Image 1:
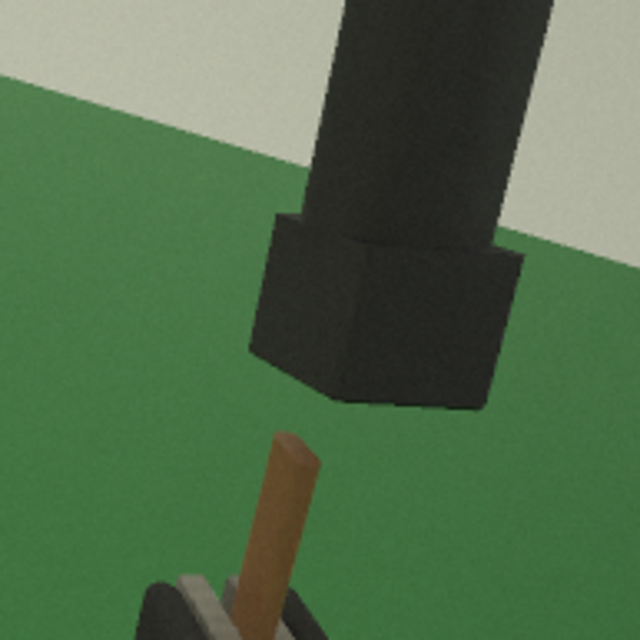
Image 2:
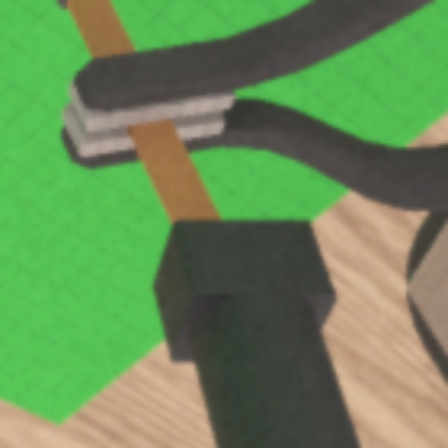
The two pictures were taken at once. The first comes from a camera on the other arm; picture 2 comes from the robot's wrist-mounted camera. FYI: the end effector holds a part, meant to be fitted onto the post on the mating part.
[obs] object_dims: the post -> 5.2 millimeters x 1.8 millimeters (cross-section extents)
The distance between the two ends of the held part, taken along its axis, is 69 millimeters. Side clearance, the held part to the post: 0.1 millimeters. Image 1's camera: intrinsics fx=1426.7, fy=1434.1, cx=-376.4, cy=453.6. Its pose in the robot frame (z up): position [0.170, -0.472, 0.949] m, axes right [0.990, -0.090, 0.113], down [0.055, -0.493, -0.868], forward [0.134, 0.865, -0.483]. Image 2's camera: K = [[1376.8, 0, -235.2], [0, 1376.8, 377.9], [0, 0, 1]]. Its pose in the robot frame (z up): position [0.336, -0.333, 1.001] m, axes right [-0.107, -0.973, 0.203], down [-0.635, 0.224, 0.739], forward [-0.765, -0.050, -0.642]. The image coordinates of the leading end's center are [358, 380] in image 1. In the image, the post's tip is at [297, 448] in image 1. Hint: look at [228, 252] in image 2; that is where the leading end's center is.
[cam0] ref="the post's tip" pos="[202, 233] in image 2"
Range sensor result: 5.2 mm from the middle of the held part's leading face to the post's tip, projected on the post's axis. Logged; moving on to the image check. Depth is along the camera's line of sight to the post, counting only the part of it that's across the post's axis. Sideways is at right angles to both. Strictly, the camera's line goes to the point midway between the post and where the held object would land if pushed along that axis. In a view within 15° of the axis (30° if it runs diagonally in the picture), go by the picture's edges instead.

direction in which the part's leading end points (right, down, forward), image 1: [-0.07, 0.95, 0.31]
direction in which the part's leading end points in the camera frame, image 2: [-0.01, -0.79, 0.62]
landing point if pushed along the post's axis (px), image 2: [209, 214]
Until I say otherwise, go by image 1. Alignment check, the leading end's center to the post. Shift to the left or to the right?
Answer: left
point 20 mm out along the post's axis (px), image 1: [367, 172]
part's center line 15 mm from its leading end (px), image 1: [409, 159]
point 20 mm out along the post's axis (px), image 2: [279, 388]
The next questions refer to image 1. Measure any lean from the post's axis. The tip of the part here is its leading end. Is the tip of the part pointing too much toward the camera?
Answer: Yes
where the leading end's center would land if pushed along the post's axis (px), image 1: [340, 447]
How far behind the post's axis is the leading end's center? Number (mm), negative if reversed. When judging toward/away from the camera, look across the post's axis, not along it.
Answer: 1.7
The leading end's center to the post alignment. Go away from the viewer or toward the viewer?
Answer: toward
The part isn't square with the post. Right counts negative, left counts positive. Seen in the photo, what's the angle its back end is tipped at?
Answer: 1.8°
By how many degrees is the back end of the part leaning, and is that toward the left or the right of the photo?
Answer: 1.8°, toward the left.
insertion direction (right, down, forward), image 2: [-0.20, -0.81, 0.55]
